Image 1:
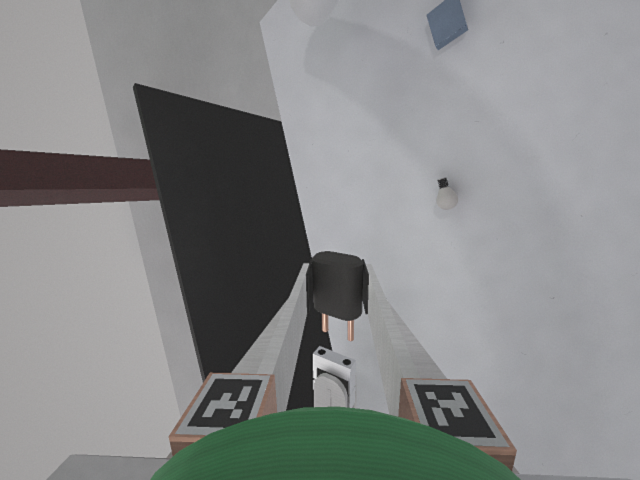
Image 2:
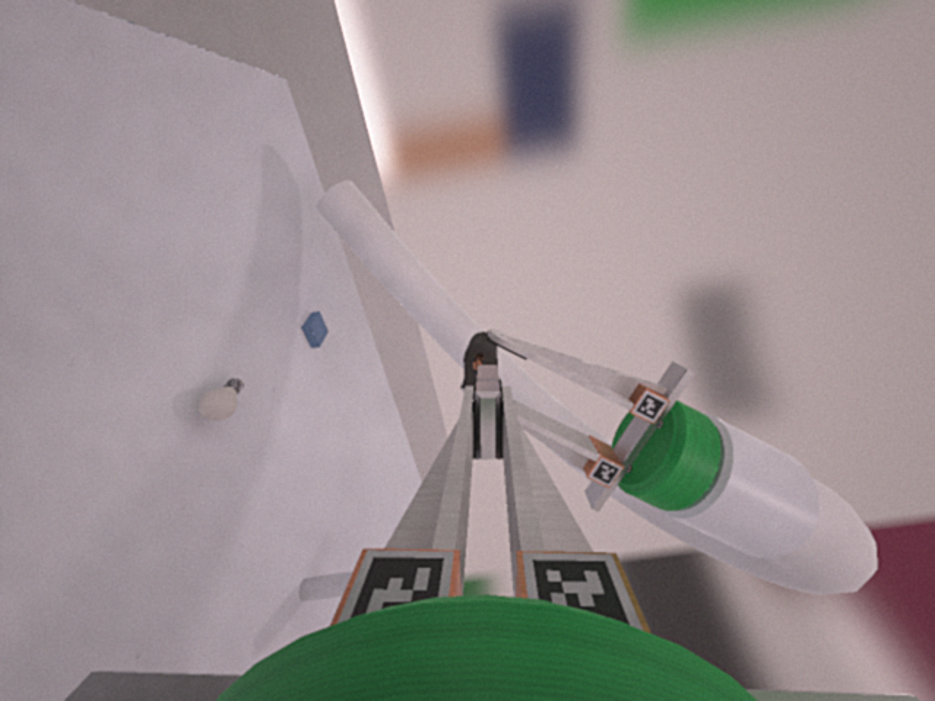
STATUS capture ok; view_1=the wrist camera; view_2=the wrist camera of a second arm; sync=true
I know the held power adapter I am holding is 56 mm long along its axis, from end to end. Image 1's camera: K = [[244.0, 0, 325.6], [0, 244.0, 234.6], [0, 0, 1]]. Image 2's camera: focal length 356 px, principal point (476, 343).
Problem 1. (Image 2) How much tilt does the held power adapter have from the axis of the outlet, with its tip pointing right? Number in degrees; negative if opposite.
-3
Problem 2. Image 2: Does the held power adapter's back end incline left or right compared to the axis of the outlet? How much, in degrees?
3° right
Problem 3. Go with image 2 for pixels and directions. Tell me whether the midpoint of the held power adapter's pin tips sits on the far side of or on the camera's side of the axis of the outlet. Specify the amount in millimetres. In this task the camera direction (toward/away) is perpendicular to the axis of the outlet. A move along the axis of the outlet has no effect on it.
0.4 mm to the far side
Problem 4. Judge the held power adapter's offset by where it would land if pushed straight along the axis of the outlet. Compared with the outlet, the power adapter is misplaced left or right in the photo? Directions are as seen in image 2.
Left
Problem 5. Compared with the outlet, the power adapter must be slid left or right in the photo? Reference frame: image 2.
Right
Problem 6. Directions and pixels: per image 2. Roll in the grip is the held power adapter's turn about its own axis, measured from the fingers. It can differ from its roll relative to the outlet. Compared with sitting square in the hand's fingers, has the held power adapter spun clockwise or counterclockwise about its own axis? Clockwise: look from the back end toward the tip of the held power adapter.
Clockwise
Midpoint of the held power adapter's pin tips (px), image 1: (337, 334)
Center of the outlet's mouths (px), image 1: (333, 356)
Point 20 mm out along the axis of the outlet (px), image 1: (333, 330)
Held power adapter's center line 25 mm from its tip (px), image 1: (337, 301)
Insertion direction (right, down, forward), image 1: [0.01, 0.97, 0.23]
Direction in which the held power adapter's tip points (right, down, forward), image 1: [0.02, 0.96, 0.27]
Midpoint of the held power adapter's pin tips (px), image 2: (477, 383)
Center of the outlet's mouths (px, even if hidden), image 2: (487, 393)
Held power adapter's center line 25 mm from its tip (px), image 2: (480, 369)
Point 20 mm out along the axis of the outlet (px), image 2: (487, 379)
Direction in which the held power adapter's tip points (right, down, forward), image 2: [-0.07, 0.22, -0.97]
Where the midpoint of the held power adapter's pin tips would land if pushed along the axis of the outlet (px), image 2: (476, 393)
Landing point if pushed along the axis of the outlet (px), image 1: (337, 352)
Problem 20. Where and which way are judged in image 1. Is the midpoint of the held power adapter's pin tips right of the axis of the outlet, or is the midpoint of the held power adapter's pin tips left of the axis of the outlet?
Right
